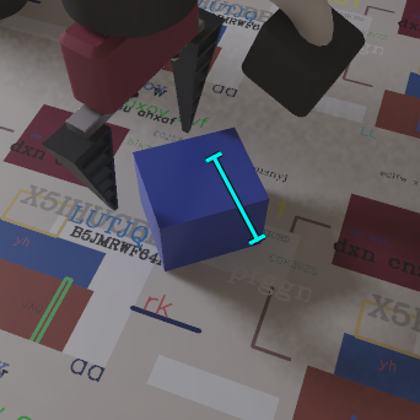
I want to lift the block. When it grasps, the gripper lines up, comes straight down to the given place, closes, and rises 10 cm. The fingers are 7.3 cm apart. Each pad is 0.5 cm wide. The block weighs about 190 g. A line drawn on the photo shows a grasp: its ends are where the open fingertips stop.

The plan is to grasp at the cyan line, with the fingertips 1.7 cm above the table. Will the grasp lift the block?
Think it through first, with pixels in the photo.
Open fingertips: (213, 157) and (257, 239)
Way in: clear.
The fingers overlap it by 3.5 cm from their tips.
Width at the pads: 5.9 cm
Once gripped, the pads press on it head-on.
Weight: about 190 g
Center of mass: (199, 199), 2.6 cm horizontally from the middle of where it's gripped
The pads can hold that.
Answer: Yes.
